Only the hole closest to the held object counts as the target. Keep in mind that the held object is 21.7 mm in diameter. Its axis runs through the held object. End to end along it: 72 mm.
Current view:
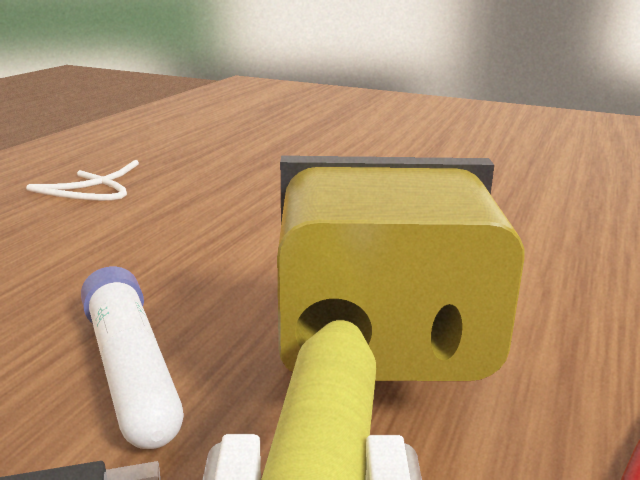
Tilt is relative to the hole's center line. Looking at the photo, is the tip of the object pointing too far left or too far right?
It's pointing too far right.
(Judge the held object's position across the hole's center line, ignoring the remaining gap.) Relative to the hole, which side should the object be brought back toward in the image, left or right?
Left
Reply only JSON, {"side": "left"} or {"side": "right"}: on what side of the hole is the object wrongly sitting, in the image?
{"side": "right"}
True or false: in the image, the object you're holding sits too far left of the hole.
False
